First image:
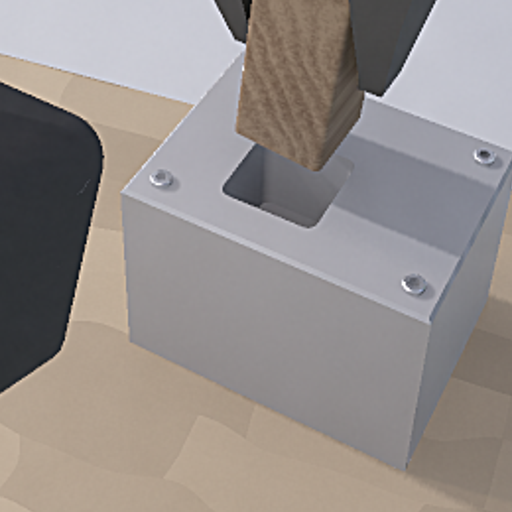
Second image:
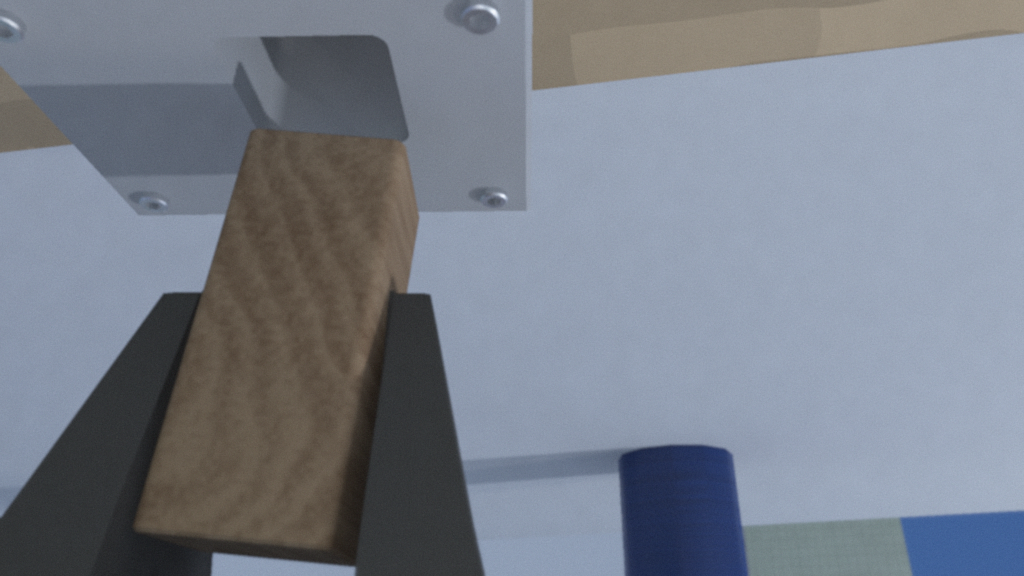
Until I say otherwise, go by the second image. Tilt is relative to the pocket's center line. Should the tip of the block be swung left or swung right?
It should be swung left.

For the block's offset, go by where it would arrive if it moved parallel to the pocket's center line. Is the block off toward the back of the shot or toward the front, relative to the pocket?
Toward the back

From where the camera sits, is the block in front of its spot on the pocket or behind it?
behind

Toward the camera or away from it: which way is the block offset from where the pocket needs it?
Away

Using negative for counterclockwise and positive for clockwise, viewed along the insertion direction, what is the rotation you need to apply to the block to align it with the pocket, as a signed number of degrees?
-2°

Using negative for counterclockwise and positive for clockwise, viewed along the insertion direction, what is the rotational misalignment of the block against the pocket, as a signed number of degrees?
+2°

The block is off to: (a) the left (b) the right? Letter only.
b
